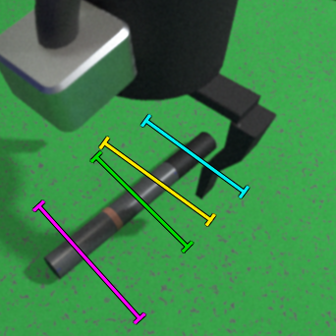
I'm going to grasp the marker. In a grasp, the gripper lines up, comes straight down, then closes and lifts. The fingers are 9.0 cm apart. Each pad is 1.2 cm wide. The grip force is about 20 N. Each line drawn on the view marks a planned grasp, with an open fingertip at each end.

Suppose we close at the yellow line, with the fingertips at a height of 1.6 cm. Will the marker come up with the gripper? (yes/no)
no
